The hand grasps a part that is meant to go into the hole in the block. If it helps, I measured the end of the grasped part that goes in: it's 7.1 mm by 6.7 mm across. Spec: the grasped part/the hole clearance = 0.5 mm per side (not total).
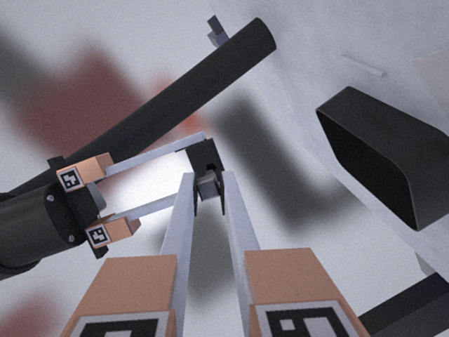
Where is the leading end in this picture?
(210, 174)
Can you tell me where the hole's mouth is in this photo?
(211, 168)
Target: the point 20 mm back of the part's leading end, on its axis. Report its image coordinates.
(209, 179)
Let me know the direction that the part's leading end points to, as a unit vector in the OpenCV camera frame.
[-0.03, -0.14, 0.99]
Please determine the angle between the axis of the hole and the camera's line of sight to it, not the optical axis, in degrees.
10 degrees
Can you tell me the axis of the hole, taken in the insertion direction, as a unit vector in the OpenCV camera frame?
[-0.03, -0.18, 0.98]
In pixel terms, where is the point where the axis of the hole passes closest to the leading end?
(210, 171)
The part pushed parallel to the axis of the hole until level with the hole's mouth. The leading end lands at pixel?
(210, 171)
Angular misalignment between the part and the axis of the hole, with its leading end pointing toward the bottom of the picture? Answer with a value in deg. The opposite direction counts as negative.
2
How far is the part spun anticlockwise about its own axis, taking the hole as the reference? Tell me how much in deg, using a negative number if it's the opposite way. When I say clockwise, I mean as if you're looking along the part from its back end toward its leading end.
-2
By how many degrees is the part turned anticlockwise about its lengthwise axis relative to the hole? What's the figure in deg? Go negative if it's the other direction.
-2
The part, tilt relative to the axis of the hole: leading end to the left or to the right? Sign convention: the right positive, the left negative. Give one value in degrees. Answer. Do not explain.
0
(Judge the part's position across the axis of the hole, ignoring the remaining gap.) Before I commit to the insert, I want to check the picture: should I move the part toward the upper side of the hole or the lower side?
Move it toward the upper side in the picture.
